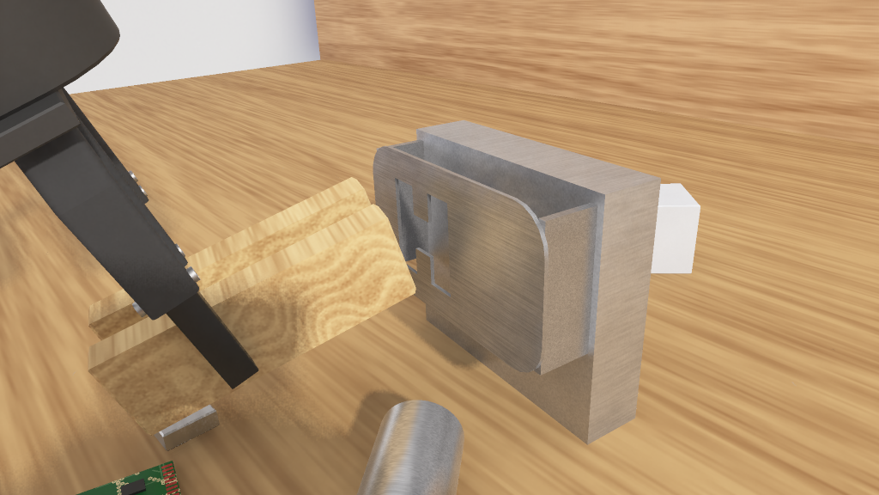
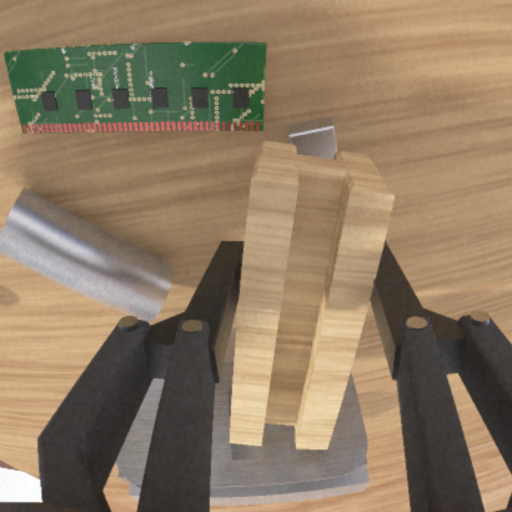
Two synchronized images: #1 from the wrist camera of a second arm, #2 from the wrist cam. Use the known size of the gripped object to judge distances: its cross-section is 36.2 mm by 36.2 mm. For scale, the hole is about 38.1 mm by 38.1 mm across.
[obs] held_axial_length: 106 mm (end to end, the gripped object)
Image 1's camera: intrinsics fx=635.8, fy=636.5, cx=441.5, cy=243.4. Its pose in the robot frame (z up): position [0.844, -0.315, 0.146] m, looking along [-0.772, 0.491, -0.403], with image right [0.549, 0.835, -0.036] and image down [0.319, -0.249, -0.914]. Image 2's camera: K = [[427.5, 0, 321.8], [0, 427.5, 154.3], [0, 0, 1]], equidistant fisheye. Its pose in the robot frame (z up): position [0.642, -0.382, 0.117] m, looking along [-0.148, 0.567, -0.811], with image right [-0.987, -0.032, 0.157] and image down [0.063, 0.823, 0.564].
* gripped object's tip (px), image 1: [385, 232]
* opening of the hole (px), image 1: [421, 235]
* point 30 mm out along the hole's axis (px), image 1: [352, 255]
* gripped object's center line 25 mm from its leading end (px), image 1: [326, 263]
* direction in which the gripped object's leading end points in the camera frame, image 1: [0.87, -0.46, 0.19]
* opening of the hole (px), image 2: [272, 417]
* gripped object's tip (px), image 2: [278, 414]
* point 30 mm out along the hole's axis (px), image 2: [268, 391]
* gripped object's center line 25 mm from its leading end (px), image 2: [285, 372]
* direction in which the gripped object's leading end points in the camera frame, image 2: [-0.16, 0.95, 0.25]
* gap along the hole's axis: 14 mm
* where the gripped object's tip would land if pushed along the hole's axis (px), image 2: [279, 425]
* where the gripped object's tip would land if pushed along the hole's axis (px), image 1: [417, 224]

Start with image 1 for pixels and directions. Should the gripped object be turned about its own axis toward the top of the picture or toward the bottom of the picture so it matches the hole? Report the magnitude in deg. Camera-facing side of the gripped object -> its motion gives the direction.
7° up

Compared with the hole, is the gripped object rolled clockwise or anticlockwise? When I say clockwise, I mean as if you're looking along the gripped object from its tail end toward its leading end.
clockwise

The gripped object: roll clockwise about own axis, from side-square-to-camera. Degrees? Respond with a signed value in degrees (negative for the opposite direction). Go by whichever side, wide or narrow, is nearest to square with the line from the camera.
35

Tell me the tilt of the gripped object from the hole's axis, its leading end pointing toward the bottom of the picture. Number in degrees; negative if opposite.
-12

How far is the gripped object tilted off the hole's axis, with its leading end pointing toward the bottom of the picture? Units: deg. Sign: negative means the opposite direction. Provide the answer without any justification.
-12

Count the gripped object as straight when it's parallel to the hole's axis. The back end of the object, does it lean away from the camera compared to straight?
Yes

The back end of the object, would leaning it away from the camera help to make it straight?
No

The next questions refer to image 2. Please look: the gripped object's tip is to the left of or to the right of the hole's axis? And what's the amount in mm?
2 mm right

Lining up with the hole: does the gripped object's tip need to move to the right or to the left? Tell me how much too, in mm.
2 mm left
